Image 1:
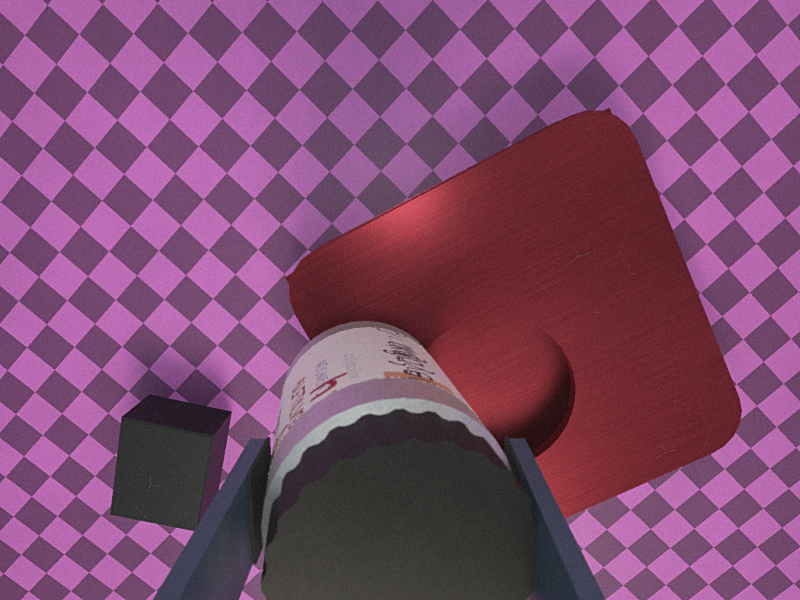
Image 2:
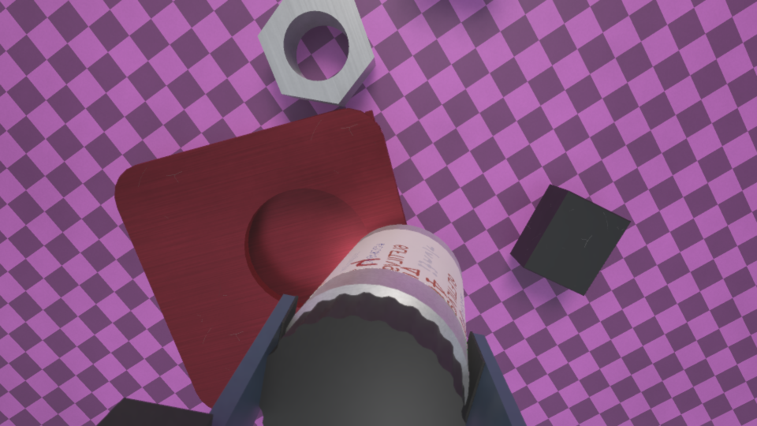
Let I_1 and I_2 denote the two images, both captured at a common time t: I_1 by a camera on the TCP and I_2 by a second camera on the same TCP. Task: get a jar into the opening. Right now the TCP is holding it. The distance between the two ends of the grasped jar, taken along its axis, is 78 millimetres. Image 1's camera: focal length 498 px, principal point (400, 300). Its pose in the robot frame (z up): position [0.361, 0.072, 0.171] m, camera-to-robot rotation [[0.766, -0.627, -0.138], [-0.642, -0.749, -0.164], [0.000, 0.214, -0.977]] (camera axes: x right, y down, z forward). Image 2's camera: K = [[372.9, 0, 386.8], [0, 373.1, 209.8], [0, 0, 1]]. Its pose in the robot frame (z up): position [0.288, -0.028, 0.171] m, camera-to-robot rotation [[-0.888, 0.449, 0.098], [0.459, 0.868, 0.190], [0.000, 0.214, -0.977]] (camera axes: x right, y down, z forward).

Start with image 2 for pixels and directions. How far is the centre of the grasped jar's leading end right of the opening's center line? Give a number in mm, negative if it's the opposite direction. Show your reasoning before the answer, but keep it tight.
Leading end at (402, 280), opening at (307, 250)
Gap along the axis ≈ 5.1 mm
Pushed straight in, it lands at (402, 275)
Its miss has a component of 98.1 px right
Scale that way ≈ 2.3 px/mm
Offset = 98.1 / 2.3 = 42.7 mm
Answer: 42.7
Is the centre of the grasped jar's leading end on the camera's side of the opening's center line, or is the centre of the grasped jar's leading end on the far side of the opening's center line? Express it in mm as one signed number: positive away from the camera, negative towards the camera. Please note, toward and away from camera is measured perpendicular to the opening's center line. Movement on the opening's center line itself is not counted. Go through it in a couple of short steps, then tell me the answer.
Image 2: leading end at (402, 280), opening at (307, 250)
Image 1: leading end at (362, 395), opening at (492, 396)
Let g be the gap along the axis, d the offset away from image 2's camera, and s the offset to the right in image 2
s ≈ 42.6 mm
In image 2 it looks -10.4 mm out along the axis: 0.37 g + 0.87 d - 0.32 s = -10.4
In image 1 it looks -15.9 mm out along the axis: 0.43 g - 0.81 d - 0.39 s = -15.9
Solving: g = 4.8 mm, d = 1.7 mm
Answer: 1.7
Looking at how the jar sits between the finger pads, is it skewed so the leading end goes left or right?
Right
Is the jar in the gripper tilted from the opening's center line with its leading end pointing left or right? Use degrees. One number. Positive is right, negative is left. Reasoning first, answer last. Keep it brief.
Leading end at (402, 280)
50 mm back along its center line: (380, 344)
If it were straight, that would be at (409, 348)
The difference has a component of 28.6 px left
At about 3.37 px/mm, that's 28.6 / 3.37 = 8.5 mm
Its tail end leans asin(8.5 / 50) = 10° that way, so its leading end points right
Answer: 10
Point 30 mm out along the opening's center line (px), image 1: (513, 440)
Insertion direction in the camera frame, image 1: [0.00, -0.21, 0.98]
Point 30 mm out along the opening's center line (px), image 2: (289, 277)
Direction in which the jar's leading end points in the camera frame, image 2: [0.17, -0.20, 0.97]
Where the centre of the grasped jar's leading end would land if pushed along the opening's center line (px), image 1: (363, 389)
